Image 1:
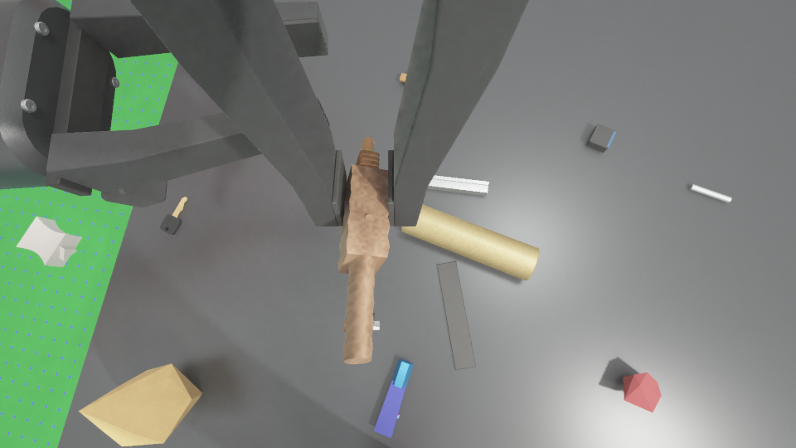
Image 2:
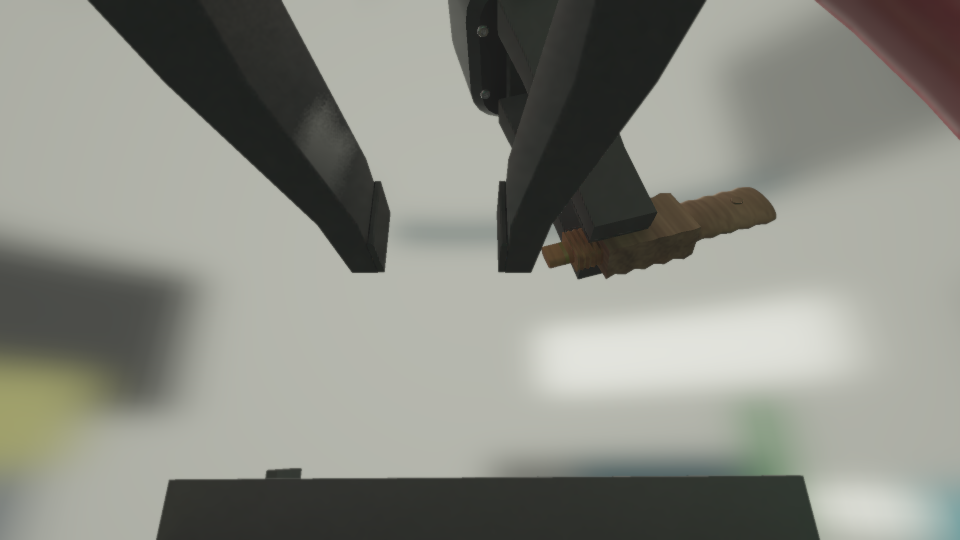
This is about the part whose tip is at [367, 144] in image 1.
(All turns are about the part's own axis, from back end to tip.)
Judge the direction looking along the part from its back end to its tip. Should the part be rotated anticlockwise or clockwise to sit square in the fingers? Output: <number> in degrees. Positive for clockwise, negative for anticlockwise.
-15
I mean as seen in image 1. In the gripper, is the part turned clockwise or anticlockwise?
clockwise
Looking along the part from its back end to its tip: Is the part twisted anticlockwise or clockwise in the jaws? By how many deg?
15 degrees clockwise
